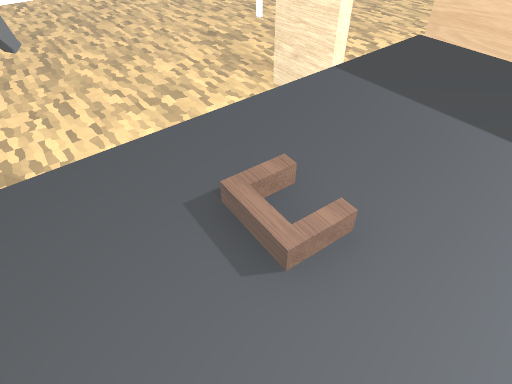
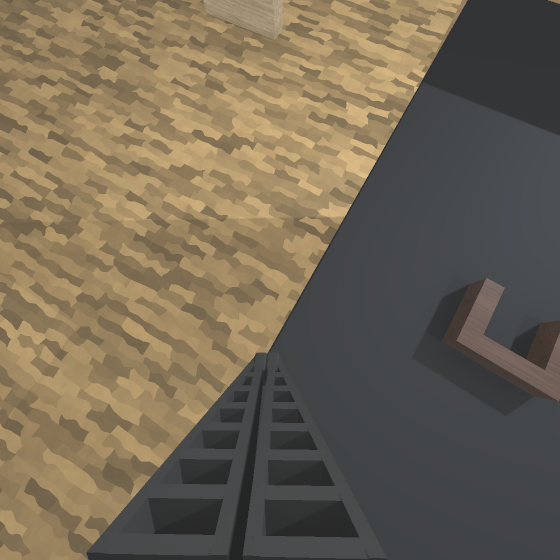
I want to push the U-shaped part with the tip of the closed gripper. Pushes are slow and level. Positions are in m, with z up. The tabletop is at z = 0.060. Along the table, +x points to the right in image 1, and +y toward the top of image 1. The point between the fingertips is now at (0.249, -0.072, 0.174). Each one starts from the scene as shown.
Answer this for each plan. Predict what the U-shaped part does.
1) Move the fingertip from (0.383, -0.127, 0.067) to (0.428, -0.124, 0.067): It slides, and turns clockwise by about 20° (seen from above).
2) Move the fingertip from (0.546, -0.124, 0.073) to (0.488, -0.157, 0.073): It slides, and turns clockwise by about 20° (seen from above).
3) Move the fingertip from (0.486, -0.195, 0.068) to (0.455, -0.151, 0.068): It slides along with almost no turn.
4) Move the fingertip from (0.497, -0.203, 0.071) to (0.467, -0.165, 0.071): It slides along with almost no turn.
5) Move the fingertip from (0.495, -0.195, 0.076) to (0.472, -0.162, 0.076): It slides along with almost no turn.
